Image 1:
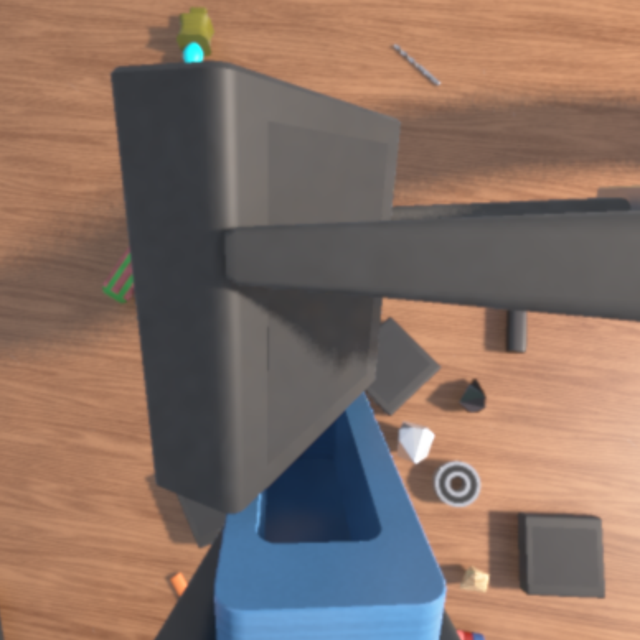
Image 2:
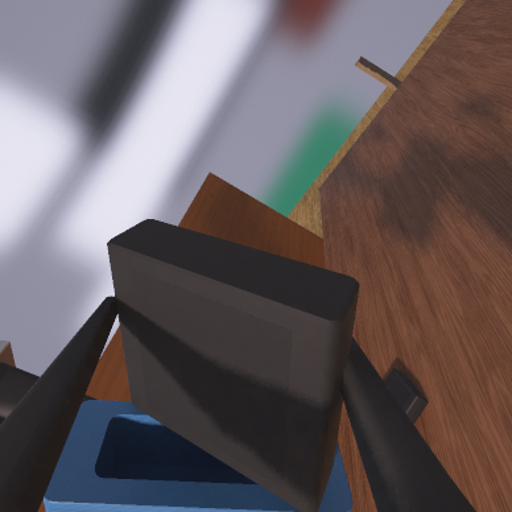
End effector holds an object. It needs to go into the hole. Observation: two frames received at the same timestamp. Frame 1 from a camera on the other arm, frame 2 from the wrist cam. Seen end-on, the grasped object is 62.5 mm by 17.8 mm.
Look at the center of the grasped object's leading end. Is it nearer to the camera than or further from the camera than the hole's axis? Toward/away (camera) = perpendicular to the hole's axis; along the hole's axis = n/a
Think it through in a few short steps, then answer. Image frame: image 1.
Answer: Image 1: leading end at [287, 421], hole at [309, 439]
Image 2: leading end at [224, 429], hole at [210, 447]
Let g be the gap along the axis, d the offset away from image 1's camera, and s the offset to the right in image 1
s ≈ -4.5 mm
In image 1 it looks 3.7 mm out along the axis: 0.88 g + 0.47 d + 0.01 s = 3.7
In image 2 it looks 4.1 mm across the axis (right is positive): 1.0 d - 0.05 s = 4.1
Solving: g = 2.2 mm, d = 3.9 mm
So: Further
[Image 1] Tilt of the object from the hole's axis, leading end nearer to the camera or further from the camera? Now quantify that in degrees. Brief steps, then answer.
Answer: If it were straight, the object would be seen about 64° from end-on
It's seen about 61° from end-on
Its back end leans 64 - 61 = 3° nearer to the camera, so its leading end points further from the camera
So: Further, 3°
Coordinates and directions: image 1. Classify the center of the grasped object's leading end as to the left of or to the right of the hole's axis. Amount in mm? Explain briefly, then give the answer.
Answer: Leading end at [287, 421], hole at [309, 439]
Gap along the axis ≈ 2.2 mm
Pushed straight in, it lands at [287, 430]
Its miss has a component of 21.3 px to the left
Scale that way ≈ 4.71 px/mm
Offset = 21.3 / 4.71 = 4.5 mm
So: Left, 4.5 mm
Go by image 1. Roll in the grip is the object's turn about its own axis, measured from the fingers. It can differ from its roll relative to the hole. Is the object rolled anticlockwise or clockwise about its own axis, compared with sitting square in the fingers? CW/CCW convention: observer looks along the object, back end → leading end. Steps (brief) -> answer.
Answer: Across its leading end, its midline runs from [255, 412] to [321, 431]
Square in the fingers, that would run from [249, 421] to [325, 421]
So it's rolled about 31° clockwise
So: Clockwise
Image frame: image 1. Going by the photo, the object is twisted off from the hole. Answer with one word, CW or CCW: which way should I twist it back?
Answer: CCW
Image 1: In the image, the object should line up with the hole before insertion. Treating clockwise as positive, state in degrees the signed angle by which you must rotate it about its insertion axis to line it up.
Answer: -31°
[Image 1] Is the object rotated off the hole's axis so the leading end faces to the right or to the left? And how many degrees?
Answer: Left, 1°
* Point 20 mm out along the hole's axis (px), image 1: [310, 347]
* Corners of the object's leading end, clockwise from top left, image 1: [155, 484], [317, 367], [373, 380], [234, 517]
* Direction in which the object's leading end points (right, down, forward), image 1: [-0.04, 0.92, 0.40]
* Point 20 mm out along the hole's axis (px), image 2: [212, 398]
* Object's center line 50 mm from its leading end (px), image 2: [221, 293]
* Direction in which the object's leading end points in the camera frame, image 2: [0.02, 0.92, 0.39]
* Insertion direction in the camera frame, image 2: [-0.04, 0.93, 0.37]
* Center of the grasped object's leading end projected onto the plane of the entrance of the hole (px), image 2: [224, 434]
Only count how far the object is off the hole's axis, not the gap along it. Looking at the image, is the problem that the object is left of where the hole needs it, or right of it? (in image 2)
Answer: It's right of it.
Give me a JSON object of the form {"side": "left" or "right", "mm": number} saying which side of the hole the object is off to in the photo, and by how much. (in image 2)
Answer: {"side": "right", "mm": 3.9}
